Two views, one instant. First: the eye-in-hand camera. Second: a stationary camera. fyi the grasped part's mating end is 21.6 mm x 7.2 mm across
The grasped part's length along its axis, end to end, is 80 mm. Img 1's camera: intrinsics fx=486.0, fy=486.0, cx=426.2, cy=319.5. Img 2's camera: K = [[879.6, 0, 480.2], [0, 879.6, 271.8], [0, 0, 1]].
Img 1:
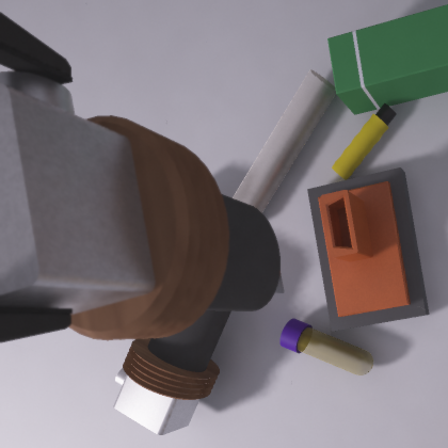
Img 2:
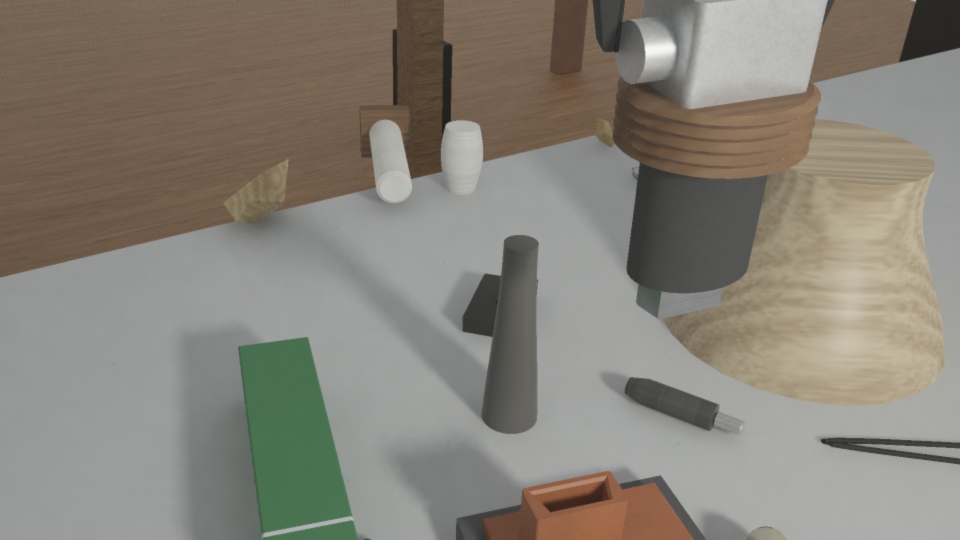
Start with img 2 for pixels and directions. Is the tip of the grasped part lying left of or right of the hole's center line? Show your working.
Tip at [680, 305], hole at [574, 494]
Gap along the axis ≈ 61.4 mm
Pushed straight in, it lands at [648, 487]
Its miss has a component of 71.3 px right
Scale that way ≈ 3.6 px/mm
Offset = 71.3 / 3.6 = 19.8 mm
=> Right
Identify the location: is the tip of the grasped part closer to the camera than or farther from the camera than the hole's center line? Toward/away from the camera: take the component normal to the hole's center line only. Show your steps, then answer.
Img 2: tip at [680, 305], hole at [574, 494]
Img 1: tip at [268, 261], hole at [339, 223]
Let g be the gap along the axis, d the offset away from img 2's camera, and s the offset to the right in img 2
s ≈ 19.8 mm
In img 2 it looks 49.5 mm out along the axis: 0.73 g + 0.69 d - 0.04 s = 49.5
In img 1 it looks 15.3 mm out along the axis: 0.39 g - 0.92 d - 0.04 s = 15.3
Solving: g = 61.0 mm, d = 8.4 mm
=> Farther
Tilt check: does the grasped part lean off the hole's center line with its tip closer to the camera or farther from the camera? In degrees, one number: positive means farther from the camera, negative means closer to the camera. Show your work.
If it were straight, the grasped part would be seen about 59° from end-on
It's seen about 56° from end-on
Its rear end leans 59 - 56 = 3° closer to the camera, so its tip points farther from the camera
=> +3
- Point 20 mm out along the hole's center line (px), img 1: [320, 215]
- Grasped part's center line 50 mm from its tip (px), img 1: [133, 234]
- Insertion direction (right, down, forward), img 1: [0.19, -0.03, 0.98]
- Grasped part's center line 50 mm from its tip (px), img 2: [712, 118]
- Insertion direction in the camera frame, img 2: [-0.04, 0.87, 0.50]
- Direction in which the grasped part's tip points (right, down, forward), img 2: [-0.01, 0.83, 0.55]
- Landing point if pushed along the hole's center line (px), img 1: [340, 273]
